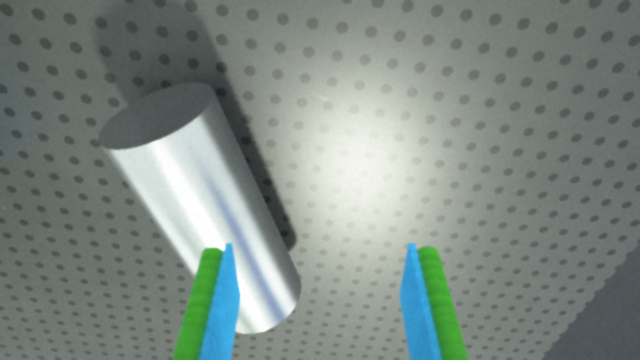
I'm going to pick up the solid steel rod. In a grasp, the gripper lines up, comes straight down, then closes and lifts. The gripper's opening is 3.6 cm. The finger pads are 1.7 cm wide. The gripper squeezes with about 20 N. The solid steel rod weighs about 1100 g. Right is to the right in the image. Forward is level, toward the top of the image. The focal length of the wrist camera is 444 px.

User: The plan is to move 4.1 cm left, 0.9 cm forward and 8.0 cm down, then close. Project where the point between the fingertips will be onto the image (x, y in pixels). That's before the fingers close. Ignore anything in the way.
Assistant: (202, 72)

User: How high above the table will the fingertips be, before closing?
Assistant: 1.0 cm

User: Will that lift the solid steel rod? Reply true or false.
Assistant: false

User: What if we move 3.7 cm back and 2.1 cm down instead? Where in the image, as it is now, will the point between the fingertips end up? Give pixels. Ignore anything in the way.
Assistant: (320, 297)

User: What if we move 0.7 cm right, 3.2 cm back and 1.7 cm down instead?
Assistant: (344, 299)

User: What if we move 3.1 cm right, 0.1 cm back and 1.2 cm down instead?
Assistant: (447, 235)
